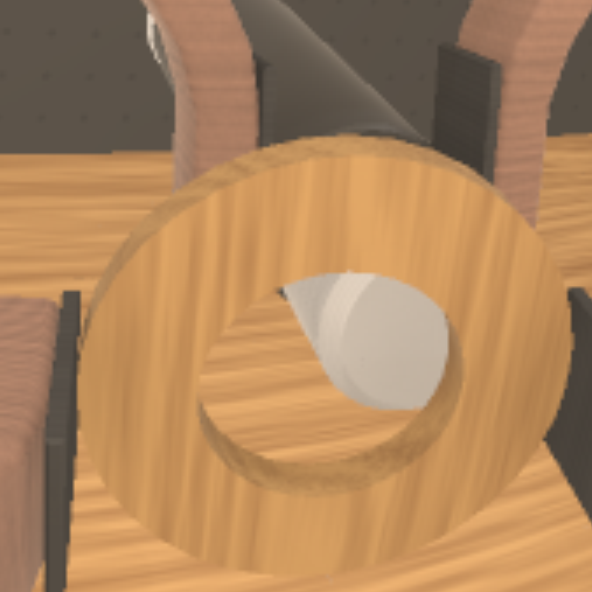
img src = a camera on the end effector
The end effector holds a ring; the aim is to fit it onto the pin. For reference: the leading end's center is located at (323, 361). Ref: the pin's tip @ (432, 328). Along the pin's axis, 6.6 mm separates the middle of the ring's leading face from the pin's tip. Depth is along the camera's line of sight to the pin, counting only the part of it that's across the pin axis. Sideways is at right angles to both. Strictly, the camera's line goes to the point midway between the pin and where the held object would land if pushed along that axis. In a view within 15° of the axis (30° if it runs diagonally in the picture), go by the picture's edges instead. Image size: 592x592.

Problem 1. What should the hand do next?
Tilt the ring's back end 5° right and 5° away from the camera, pivoting on its leading end. Shift the ring 10.9 mm right and 9.1 mm away from the camera. Then push it straight on.
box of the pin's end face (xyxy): [341, 243, 517, 405]
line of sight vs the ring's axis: 33°
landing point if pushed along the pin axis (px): (305, 326)
